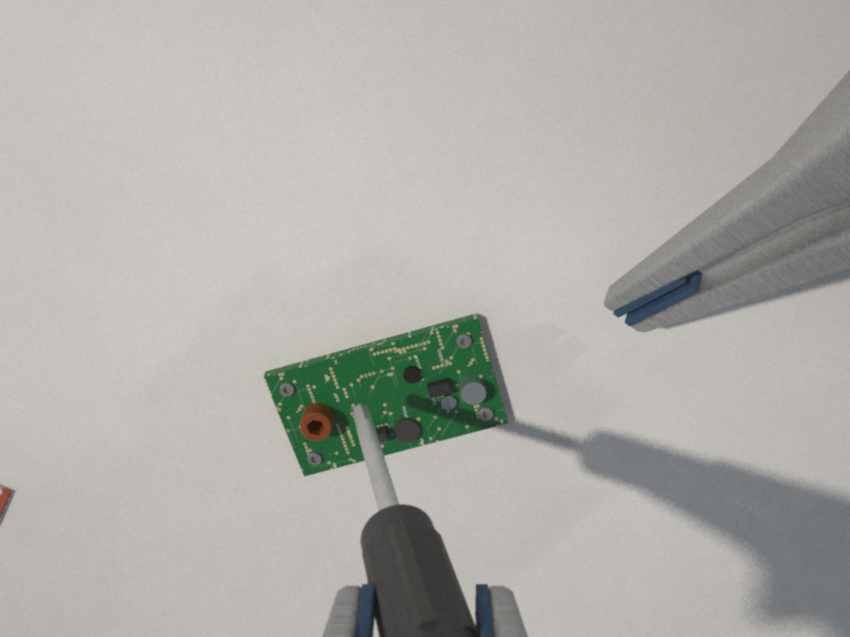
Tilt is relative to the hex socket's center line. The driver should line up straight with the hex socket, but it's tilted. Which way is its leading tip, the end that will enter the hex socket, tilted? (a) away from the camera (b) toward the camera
a

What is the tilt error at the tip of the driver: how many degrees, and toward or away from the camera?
4° away from the camera

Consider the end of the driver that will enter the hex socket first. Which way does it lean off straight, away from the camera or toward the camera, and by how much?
Away from the camera, 4°

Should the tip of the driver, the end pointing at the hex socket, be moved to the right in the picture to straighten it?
Yes

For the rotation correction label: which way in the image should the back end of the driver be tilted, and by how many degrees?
Left, 11°

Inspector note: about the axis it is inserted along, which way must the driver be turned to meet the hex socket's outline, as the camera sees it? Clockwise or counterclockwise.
counterclockwise

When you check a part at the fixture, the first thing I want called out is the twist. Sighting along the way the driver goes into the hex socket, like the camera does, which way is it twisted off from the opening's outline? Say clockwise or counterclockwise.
clockwise

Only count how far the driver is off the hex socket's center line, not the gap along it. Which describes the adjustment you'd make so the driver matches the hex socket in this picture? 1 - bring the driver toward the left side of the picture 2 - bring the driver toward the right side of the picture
1

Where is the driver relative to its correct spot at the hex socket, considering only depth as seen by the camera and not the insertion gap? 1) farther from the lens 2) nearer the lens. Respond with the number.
2
